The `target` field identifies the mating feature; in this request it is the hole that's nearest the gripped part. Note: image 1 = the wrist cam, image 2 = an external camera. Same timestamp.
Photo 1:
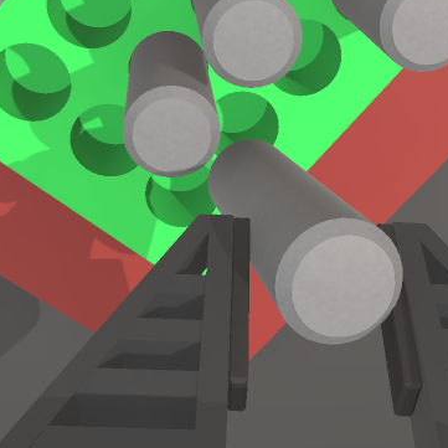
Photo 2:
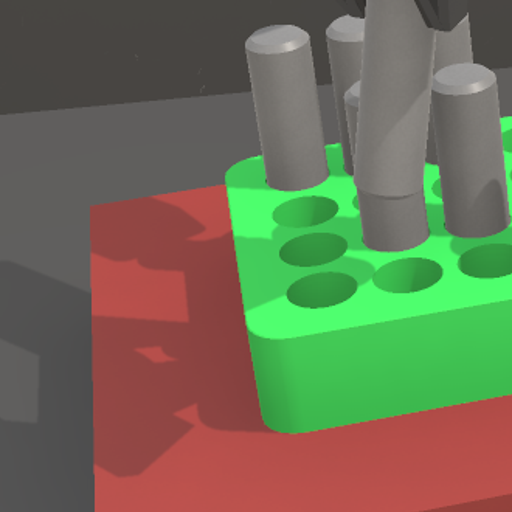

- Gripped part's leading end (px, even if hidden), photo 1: [248, 179]
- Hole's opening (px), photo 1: [241, 128]
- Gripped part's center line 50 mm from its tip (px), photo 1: [320, 260]
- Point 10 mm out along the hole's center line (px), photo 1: [246, 144]
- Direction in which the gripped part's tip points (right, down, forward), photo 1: [-0.21, -0.23, 0.95]
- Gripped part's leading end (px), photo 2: [387, 189]
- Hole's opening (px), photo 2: [407, 275]
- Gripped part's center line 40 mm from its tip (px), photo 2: [400, 24]
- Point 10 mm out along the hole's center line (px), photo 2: [403, 238]
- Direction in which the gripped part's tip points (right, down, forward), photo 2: [-0.12, 0.93, 0.36]
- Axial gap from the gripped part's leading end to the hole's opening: 23.7 mm
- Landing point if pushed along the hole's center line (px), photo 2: [399, 277]
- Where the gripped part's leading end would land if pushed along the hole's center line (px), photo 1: [236, 136]

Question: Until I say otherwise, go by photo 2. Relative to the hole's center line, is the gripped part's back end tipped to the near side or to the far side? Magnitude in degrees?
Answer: Far side, 4 degrees

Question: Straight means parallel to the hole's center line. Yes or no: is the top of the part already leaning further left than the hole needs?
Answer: no
